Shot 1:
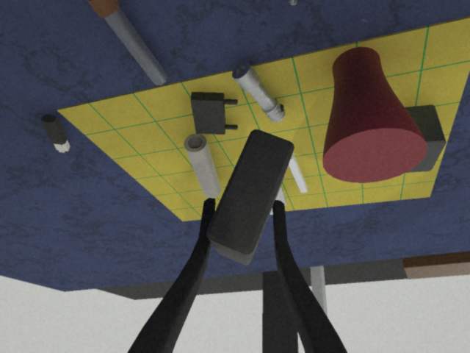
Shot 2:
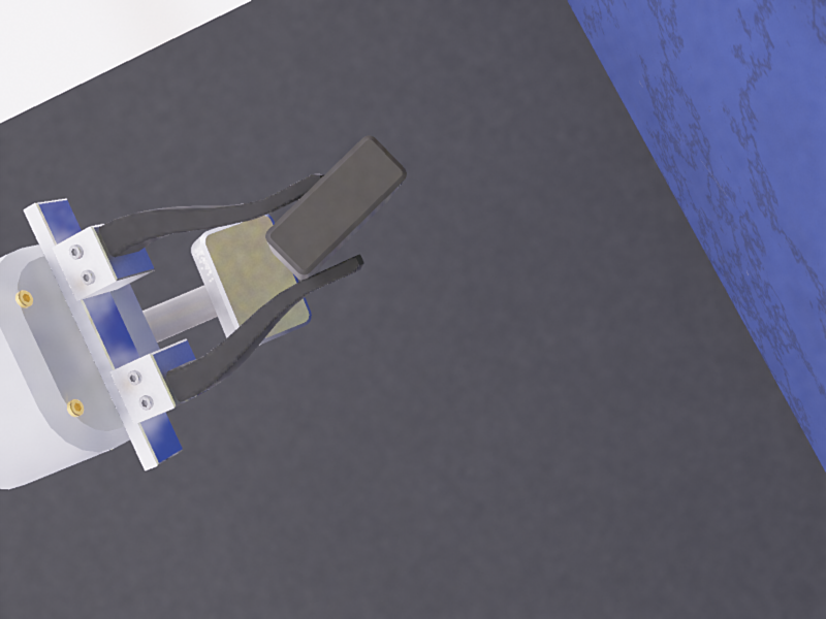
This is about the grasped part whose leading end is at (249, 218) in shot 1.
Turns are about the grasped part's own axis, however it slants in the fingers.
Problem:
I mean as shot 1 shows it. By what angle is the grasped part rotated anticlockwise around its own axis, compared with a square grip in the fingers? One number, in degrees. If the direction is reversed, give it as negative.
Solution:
-21

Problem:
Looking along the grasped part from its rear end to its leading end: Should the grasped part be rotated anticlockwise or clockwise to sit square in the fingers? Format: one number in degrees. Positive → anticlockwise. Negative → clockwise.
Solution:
+21

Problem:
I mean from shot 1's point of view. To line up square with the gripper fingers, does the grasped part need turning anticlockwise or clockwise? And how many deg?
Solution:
21° anticlockwise
